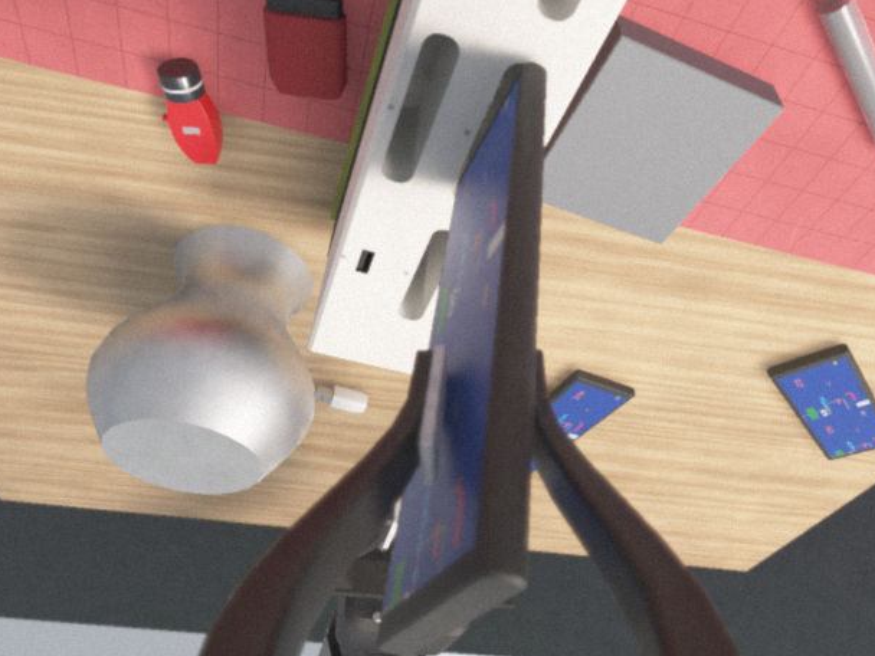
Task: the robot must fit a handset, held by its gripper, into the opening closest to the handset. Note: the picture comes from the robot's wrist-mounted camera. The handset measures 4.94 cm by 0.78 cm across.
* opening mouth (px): [492, 140]
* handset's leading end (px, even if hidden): [498, 133]
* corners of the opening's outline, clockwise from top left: [510, 58], [545, 71], [477, 207], [447, 198]
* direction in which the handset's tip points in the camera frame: [0.11, -0.76, 0.65]
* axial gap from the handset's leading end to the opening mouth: 2.0 mm
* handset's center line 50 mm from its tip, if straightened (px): [499, 252]
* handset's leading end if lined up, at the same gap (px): [492, 144]
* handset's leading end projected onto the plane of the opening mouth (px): [498, 129]

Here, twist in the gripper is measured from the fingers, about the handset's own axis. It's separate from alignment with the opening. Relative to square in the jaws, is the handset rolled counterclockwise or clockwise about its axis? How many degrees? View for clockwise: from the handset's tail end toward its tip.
clockwise, 27°

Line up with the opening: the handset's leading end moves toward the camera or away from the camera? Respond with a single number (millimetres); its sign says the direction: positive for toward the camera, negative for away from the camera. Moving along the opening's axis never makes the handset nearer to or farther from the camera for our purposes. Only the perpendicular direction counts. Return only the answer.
-3.7

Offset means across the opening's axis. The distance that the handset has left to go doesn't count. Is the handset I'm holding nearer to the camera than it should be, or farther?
It's nearer than it should be.

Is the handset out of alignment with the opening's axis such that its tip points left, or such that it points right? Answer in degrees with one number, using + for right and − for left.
4

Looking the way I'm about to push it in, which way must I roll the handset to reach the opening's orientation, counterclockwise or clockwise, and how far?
Counterclockwise, 4°.

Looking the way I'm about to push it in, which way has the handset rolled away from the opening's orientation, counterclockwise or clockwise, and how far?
Clockwise, 4°.

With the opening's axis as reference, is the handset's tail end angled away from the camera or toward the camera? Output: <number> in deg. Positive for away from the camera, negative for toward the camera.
-1
